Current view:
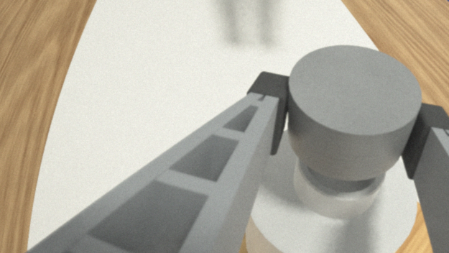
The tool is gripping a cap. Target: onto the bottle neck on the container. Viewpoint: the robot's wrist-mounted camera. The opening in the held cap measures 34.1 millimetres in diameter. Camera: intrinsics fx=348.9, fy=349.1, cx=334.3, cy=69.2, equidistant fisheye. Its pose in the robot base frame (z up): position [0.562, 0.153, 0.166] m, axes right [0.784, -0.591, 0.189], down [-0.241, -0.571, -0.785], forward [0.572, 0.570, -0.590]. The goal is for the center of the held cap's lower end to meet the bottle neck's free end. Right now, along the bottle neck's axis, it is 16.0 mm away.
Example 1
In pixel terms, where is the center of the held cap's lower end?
(346, 131)

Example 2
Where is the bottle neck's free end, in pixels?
(342, 161)

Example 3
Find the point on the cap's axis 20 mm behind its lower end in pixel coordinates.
(356, 84)

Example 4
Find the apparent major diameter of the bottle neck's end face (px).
87 px

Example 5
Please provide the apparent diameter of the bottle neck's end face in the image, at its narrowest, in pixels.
67 px

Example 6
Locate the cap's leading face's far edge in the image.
(358, 94)

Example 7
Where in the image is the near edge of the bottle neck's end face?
(331, 195)

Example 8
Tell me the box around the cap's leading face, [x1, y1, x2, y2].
[287, 92, 403, 181]

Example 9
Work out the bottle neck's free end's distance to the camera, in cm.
12.4 cm

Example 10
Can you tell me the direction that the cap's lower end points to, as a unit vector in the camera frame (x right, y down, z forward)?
[-0.11, 0.78, 0.62]

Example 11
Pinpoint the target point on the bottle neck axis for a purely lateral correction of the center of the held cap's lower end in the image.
(353, 131)

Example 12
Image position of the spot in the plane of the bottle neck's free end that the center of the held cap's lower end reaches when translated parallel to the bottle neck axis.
(337, 162)

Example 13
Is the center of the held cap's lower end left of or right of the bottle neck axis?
Left

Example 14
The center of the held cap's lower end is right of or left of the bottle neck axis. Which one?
Left

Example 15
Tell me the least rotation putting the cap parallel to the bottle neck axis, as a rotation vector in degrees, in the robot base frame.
[1, 4, 0]

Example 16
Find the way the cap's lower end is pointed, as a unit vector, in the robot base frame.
[0.08, -0.03, -1.00]

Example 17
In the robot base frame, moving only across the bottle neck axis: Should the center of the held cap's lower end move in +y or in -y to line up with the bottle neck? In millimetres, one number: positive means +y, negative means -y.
-0.7

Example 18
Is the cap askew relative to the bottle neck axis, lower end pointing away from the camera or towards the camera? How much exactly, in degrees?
Away, 3°

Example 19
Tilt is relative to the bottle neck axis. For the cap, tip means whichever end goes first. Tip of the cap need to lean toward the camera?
Yes

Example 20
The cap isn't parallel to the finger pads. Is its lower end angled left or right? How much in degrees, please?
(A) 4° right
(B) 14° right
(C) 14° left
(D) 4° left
A

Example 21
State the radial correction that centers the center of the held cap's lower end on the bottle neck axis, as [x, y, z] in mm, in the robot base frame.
[2.1, -0.7, 0.0]

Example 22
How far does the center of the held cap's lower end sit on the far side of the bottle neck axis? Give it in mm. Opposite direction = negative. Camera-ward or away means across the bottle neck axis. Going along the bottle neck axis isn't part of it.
-1.2
